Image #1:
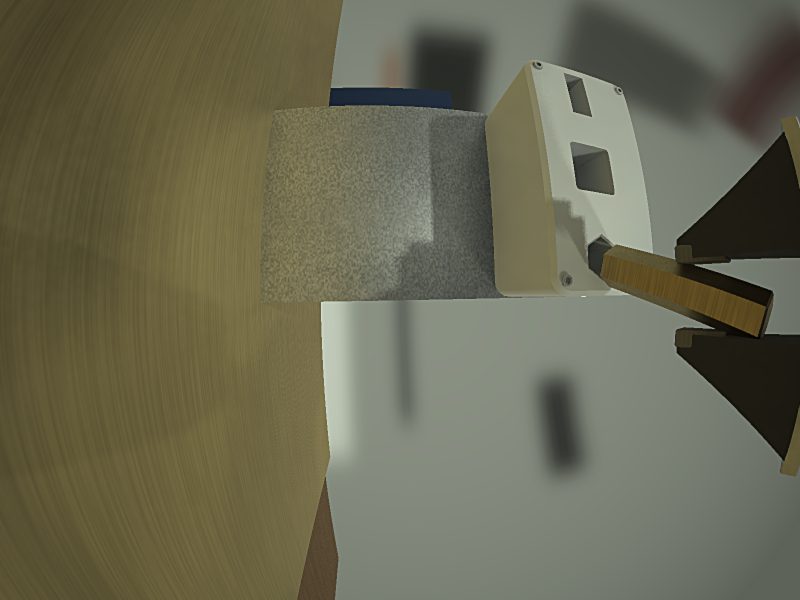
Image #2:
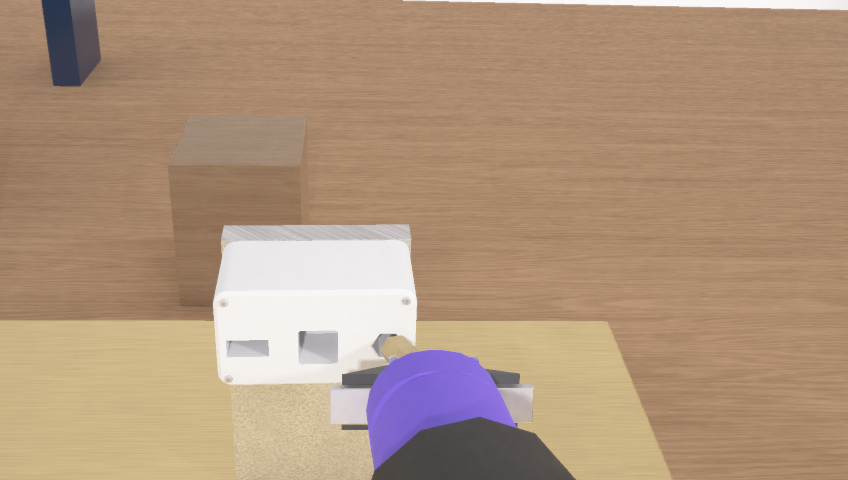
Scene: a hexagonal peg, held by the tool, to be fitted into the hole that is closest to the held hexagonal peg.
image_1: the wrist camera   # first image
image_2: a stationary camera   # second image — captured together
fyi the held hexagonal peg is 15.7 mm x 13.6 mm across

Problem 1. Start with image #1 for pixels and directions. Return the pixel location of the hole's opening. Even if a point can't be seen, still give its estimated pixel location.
(603, 257)
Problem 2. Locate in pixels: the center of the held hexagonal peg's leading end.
(611, 265)
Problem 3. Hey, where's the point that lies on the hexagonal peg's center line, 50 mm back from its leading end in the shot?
(736, 307)
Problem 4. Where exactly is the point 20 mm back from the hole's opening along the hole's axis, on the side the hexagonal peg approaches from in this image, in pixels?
(640, 251)
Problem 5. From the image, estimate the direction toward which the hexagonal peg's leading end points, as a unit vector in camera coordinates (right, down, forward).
[-0.34, -0.29, 0.90]
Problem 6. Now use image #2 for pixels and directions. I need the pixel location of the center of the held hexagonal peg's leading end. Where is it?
(394, 348)
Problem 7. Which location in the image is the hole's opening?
(387, 346)
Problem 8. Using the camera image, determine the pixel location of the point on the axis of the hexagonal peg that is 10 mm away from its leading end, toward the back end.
(401, 355)
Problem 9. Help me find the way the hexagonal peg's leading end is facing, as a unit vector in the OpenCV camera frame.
[-0.38, -0.23, 0.90]
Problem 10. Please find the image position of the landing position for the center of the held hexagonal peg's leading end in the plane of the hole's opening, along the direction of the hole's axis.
(393, 344)
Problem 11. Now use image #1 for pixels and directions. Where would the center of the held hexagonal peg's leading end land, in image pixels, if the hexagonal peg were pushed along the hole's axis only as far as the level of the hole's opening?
(605, 265)
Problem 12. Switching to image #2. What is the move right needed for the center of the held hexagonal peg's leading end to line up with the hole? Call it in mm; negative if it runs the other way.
-3.2
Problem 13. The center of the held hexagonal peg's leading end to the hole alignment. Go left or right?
left
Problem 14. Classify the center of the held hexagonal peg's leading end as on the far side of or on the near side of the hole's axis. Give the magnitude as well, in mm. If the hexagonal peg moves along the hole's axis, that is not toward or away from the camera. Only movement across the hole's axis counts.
near side, 0.6 mm
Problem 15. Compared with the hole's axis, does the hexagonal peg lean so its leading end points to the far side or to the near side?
far side
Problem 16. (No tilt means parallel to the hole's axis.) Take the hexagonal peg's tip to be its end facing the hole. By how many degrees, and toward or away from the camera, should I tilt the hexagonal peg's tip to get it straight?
11 degrees, toward the camera.
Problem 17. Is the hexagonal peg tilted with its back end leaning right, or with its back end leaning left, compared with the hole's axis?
right
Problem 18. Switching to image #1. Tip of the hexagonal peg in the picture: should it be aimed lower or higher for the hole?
lower
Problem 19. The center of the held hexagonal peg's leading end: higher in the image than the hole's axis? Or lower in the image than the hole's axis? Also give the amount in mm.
lower, 3.3 mm
